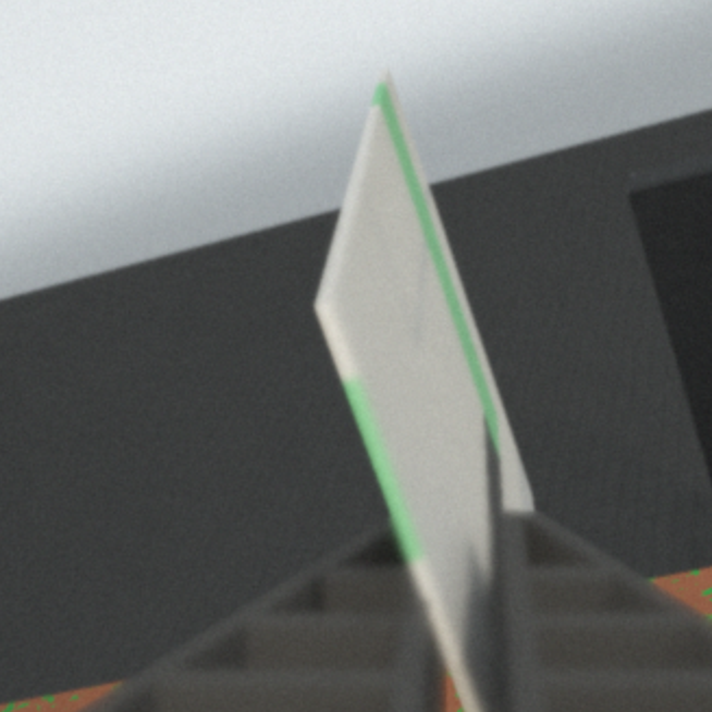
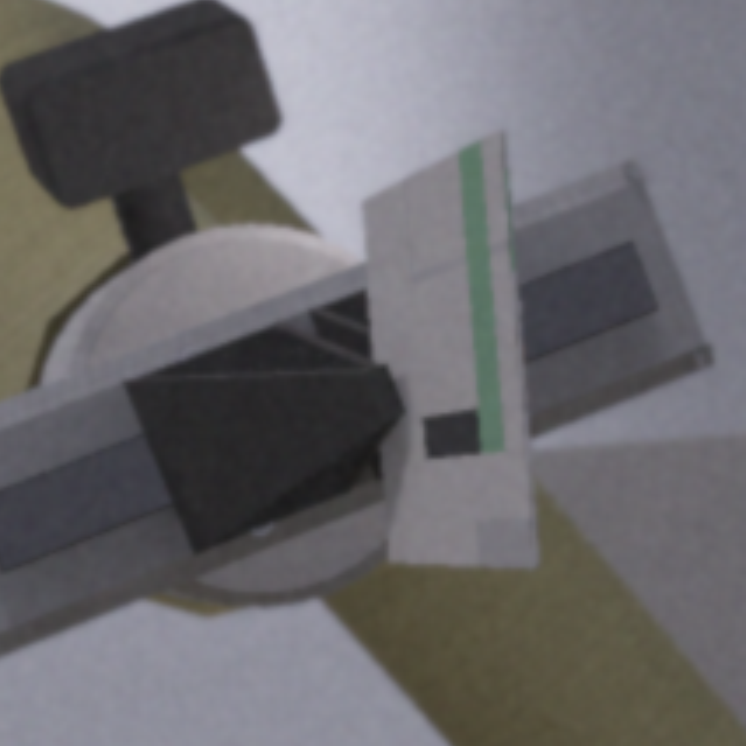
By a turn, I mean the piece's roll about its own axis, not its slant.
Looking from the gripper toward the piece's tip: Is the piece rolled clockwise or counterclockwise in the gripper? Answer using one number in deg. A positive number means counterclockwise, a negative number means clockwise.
18
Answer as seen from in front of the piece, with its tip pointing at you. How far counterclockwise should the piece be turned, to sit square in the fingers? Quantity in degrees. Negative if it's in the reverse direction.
18
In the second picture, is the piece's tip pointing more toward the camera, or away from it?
Toward
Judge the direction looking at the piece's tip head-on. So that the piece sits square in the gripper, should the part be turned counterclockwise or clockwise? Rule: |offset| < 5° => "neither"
Counterclockwise
